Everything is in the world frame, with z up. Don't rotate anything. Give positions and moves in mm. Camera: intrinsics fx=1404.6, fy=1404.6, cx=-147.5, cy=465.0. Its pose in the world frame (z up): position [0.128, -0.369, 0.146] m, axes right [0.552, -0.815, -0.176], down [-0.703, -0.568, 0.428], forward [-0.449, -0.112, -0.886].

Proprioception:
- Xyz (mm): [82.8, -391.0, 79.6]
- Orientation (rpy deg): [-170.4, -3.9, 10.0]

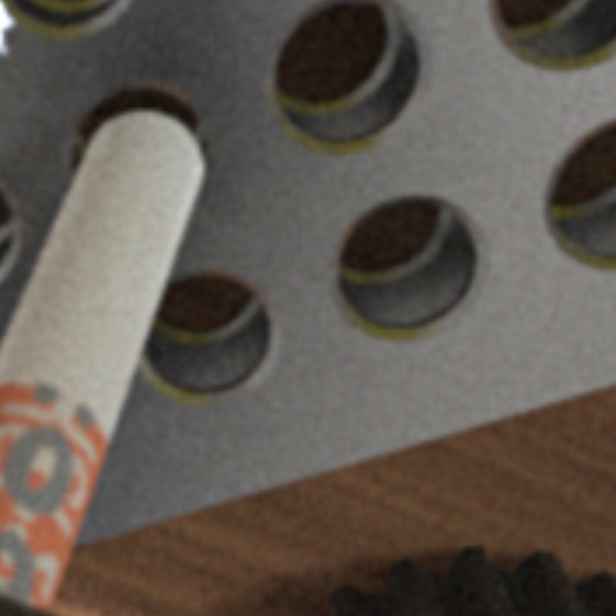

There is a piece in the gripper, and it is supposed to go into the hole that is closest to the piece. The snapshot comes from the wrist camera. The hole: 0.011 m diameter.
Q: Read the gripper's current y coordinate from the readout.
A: -391.0
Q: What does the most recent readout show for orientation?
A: [-170.4, -3.9, 10.0]
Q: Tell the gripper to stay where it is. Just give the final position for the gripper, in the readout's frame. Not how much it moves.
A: [82.8, -391.0, 79.6]
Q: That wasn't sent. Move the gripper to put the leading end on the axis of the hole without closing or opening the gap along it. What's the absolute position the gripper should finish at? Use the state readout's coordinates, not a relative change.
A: [82.0, -390.8, 79.6]
